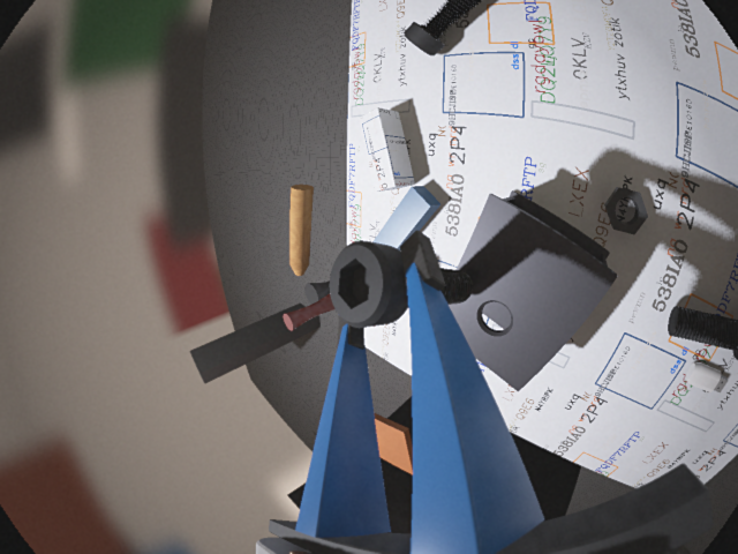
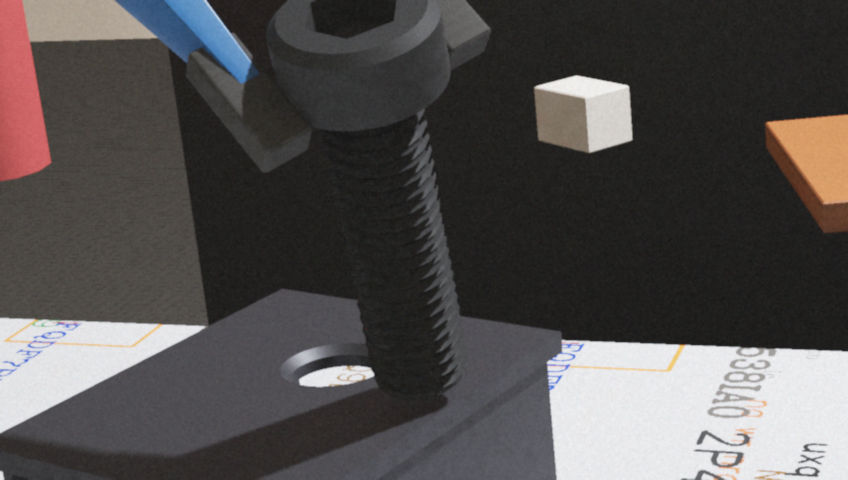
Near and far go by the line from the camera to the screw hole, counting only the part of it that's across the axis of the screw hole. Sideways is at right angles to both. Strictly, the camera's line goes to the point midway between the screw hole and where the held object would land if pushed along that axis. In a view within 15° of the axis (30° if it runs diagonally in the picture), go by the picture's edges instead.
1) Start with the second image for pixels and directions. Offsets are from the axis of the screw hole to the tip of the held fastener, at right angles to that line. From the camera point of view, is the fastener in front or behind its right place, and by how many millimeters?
In front, 23.5 mm
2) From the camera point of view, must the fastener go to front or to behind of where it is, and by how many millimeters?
To behind, 23.5 mm
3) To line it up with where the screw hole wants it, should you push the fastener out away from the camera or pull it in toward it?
Push out
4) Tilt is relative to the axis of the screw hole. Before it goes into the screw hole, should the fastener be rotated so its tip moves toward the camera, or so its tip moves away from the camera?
It should be rotated so its tip moves toward the camera.
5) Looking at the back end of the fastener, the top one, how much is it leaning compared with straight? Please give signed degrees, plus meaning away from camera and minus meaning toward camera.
-20°
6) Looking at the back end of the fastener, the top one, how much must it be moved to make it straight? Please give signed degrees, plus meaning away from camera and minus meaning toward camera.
+20°
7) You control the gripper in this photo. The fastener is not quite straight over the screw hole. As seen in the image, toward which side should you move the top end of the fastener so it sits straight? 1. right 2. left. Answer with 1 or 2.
1
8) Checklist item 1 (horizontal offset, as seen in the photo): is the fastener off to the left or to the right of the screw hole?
Right
